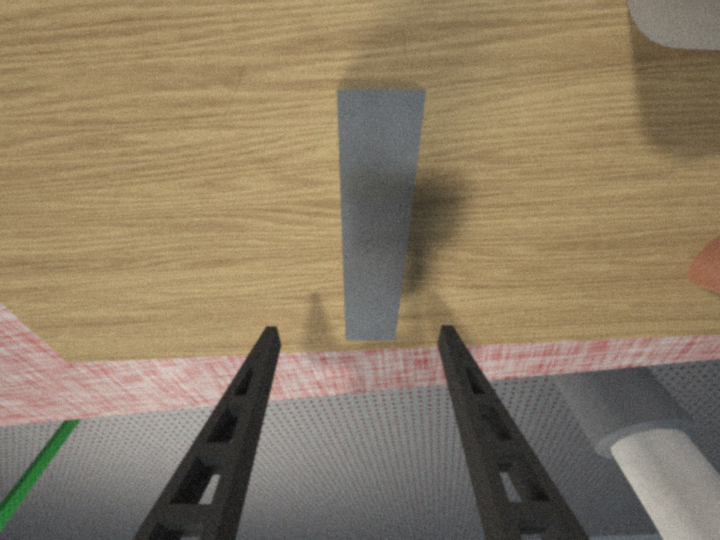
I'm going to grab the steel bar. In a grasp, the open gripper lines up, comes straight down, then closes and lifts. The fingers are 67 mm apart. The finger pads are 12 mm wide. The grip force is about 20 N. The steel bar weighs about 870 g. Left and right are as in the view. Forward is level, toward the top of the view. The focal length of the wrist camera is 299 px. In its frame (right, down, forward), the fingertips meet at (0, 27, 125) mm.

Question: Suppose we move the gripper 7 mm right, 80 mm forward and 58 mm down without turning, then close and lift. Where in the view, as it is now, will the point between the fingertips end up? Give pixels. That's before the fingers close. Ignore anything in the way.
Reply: (374, 94)

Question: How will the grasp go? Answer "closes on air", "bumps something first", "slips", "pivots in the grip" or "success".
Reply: pivots in the grip

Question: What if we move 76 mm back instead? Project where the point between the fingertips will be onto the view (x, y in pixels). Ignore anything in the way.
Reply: (359, 421)

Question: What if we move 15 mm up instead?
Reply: (359, 366)
